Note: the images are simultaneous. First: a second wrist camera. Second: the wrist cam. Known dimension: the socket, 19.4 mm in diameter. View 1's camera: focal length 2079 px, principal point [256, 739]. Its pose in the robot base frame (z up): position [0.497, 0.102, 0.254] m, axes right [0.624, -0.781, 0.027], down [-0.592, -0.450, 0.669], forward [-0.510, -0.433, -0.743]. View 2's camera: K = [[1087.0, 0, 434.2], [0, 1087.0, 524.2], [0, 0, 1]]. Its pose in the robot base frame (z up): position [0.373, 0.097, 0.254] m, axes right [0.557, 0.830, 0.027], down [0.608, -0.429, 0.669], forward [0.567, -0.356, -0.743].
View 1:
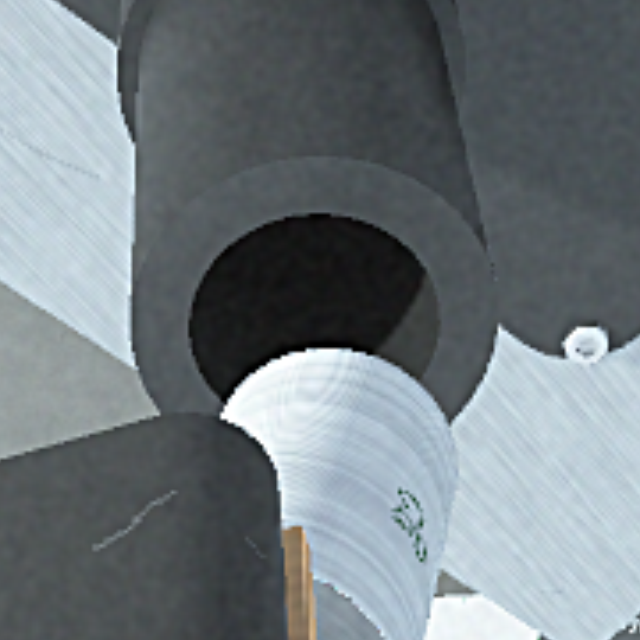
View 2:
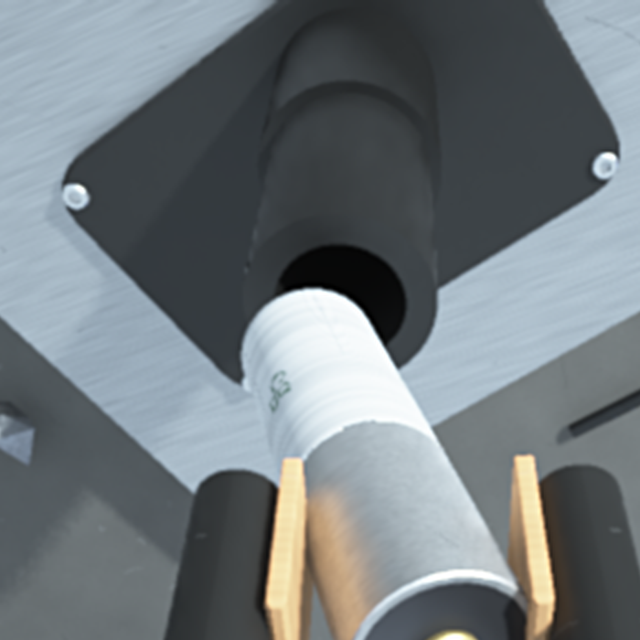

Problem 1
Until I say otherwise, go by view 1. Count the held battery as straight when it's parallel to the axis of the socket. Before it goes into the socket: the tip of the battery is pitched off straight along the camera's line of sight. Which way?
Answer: Away from the lens
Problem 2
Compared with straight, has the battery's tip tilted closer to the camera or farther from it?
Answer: Farther from the camera.
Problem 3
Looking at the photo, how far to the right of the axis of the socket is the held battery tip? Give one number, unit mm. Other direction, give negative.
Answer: 0.5
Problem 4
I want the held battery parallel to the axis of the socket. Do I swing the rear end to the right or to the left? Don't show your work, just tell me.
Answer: Right
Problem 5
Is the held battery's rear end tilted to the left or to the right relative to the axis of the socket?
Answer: Left
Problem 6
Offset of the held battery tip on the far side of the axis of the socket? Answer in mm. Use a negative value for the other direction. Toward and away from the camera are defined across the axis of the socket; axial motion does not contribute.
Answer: 3.9
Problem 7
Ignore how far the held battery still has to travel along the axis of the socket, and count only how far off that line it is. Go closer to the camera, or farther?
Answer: Closer.
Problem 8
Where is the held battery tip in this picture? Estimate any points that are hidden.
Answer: [334, 466]
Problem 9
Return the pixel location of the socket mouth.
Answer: [314, 328]
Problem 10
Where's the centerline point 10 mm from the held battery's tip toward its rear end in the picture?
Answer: [315, 520]
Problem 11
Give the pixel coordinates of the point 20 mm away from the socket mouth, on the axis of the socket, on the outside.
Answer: [328, 477]
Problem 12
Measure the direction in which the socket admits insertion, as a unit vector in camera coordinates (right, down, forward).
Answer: [-0.03, -0.67, 0.74]
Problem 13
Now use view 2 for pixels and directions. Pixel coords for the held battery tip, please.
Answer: [308, 352]
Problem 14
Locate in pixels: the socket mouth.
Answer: [340, 304]
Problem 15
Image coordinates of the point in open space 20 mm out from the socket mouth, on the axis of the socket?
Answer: [335, 382]
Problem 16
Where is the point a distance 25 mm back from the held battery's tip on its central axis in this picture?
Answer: [348, 440]
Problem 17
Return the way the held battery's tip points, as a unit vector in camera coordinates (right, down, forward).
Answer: [-0.28, -0.55, 0.79]
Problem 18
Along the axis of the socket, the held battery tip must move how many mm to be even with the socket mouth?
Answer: 13.0 mm
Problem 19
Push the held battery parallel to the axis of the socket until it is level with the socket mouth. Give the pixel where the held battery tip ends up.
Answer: [313, 303]
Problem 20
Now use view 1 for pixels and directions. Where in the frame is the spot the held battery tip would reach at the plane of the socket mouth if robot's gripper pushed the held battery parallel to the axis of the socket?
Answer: [325, 371]
